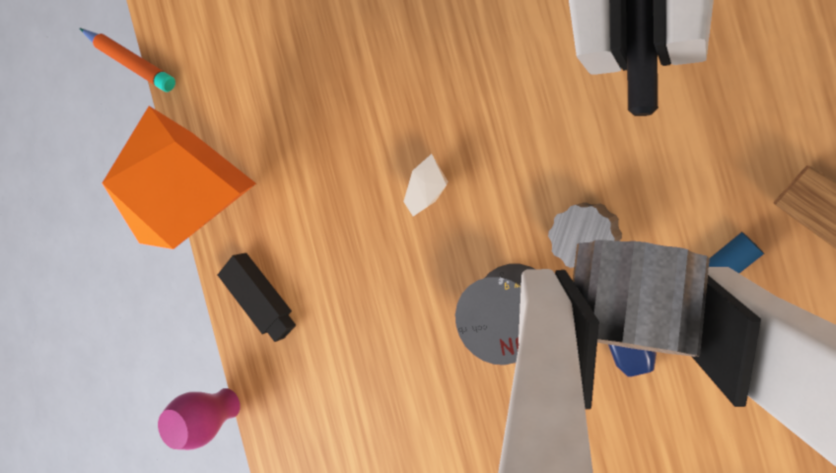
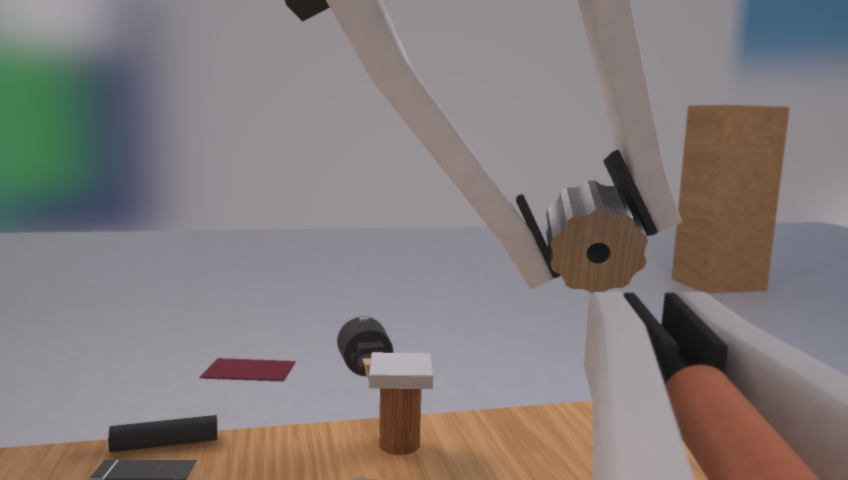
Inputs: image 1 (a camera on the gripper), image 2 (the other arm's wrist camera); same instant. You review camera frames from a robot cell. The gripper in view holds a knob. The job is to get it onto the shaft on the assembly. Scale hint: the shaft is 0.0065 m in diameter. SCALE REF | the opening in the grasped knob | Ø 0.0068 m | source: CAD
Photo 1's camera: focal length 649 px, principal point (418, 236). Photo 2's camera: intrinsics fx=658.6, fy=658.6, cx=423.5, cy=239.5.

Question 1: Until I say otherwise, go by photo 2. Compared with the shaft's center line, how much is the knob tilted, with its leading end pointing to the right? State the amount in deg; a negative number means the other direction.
-6
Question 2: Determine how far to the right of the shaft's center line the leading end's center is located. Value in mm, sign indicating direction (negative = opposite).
0
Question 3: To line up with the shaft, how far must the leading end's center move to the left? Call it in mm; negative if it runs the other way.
0
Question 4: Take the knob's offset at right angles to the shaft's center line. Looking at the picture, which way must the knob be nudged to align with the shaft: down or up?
Down
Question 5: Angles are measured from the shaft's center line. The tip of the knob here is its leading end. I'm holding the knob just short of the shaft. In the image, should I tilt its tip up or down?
Up
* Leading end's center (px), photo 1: (641, 253)
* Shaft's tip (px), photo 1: (642, 114)
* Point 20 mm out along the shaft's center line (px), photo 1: (644, 203)
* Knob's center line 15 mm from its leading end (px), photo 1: (633, 321)
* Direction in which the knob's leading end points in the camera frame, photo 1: [0.16, -0.98, 0.15]
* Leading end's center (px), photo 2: (598, 253)
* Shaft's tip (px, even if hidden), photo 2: (628, 308)
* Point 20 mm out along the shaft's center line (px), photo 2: (606, 279)
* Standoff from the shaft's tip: 31 mm
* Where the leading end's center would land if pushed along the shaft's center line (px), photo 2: (631, 292)
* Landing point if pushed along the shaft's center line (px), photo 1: (639, 111)
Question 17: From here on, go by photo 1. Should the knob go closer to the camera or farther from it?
Farther
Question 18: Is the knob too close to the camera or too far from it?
Too close
